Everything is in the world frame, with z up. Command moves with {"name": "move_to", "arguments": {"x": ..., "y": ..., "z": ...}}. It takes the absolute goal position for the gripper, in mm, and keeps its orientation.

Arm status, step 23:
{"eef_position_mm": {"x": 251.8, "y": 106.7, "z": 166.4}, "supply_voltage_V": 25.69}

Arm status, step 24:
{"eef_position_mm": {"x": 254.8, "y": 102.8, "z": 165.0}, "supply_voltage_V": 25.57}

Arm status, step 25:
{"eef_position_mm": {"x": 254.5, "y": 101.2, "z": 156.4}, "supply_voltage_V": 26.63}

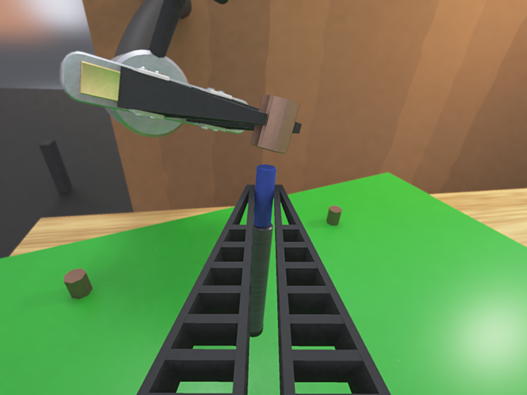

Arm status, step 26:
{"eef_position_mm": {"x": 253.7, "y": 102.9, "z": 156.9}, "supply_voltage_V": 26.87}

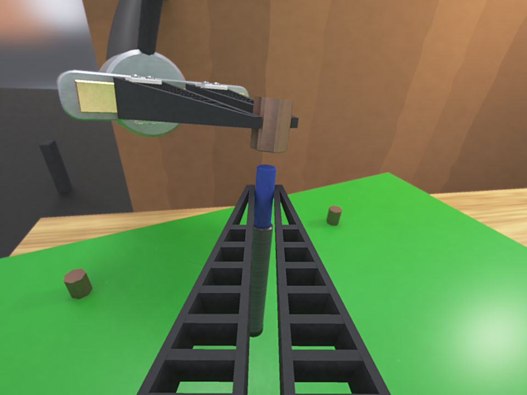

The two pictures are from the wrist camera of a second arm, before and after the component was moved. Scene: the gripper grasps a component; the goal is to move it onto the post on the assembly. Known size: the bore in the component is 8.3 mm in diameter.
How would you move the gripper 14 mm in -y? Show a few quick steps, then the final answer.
Now at {"x": 253.7, "y": 102.9, "z": 156.9}
Move by {"x": 0.0, "y": -14.0, "z": 0.0}
x: 253.7 + 0.0 = 253.7
y: 102.9 - 14.0 = 88.9
z: 156.9 + 0.0 = 156.9
=> {"name": "move_to", "arguments": {"x": 253.7, "y": 88.9, "z": 156.9}}
